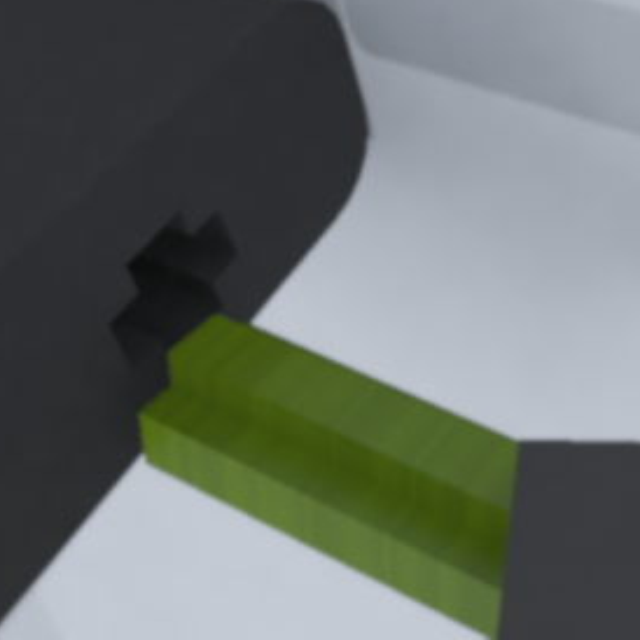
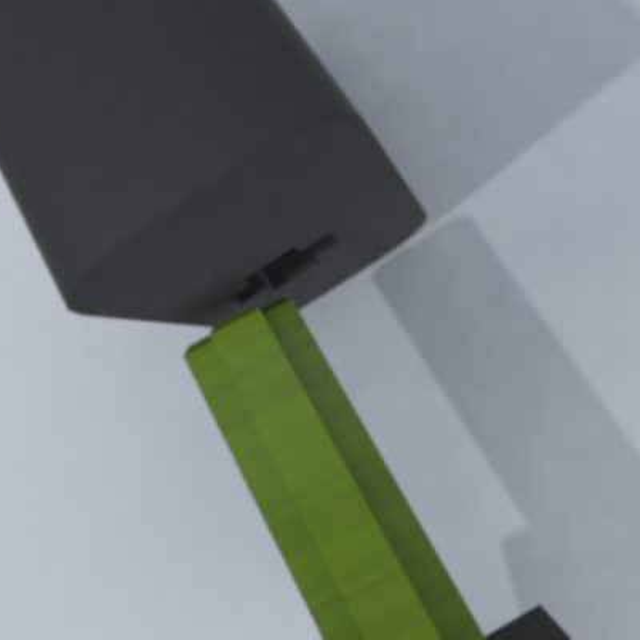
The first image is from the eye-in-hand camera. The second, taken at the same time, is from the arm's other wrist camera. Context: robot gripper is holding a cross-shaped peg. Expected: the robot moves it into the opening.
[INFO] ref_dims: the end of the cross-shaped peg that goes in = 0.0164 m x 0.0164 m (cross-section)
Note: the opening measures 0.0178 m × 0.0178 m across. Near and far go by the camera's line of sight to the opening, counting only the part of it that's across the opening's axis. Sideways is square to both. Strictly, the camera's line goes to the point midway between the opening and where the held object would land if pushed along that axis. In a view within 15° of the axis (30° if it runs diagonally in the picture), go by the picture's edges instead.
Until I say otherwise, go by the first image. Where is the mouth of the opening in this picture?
[177, 287]
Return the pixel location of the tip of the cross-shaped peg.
[190, 385]
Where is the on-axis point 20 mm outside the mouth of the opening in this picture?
[317, 342]
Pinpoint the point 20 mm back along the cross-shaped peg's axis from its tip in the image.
[331, 452]
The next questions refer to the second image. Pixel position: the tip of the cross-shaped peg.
[236, 324]
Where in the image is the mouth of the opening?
[283, 270]
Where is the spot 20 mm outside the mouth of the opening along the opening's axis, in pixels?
[363, 397]
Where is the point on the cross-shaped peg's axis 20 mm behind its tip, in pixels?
[310, 464]
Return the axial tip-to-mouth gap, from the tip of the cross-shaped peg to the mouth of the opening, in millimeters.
4 mm
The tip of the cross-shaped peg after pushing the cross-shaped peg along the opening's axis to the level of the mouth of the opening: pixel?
[221, 299]
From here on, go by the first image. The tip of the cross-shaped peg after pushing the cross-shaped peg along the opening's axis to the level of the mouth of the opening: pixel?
[163, 374]
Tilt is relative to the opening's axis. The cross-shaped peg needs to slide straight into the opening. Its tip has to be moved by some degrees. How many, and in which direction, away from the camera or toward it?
2 degrees, away from the camera.
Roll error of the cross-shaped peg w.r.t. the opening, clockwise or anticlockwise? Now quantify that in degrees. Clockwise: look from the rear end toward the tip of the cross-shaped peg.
Clockwise, 15°
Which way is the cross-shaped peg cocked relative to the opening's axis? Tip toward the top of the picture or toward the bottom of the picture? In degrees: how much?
Up, 1°
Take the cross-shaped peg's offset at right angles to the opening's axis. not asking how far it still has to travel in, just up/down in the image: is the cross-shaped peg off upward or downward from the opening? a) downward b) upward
a
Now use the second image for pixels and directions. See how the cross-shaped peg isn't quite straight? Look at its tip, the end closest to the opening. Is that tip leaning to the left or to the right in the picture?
Right
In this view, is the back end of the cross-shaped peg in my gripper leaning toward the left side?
Yes
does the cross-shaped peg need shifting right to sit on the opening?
yes
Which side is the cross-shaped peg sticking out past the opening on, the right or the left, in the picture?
left
